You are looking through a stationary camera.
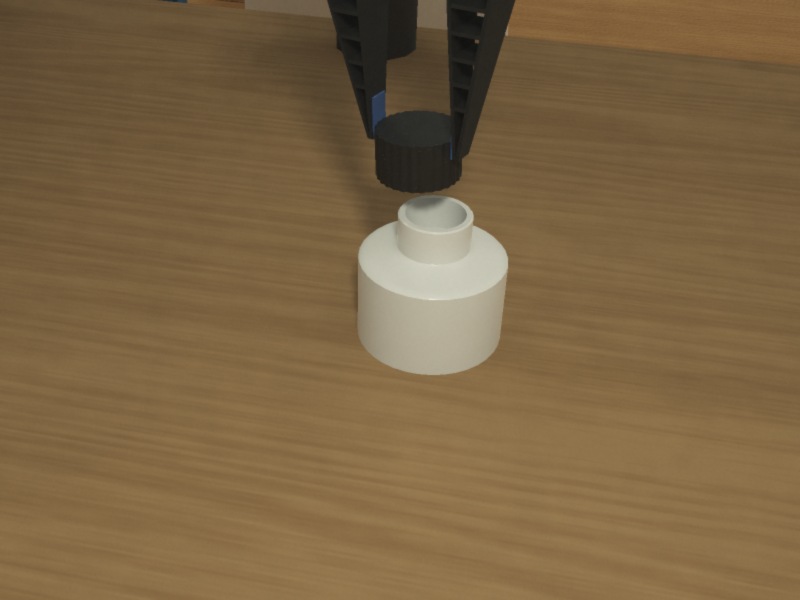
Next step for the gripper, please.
Tilt the held part's back end 3° right, pivoting on its leading end. Shift the held part 1.02 cm right and 0.72 cm toward the camera. Then slide it straight on.
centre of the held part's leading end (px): (418, 173)
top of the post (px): (435, 213)
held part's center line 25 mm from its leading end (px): (418, 129)
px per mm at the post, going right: 1.9
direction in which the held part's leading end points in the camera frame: [0.01, 0.82, 0.57]
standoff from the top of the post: 1.97 cm
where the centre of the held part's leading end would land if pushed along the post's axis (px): (417, 205)
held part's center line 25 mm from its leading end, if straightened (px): (420, 129)
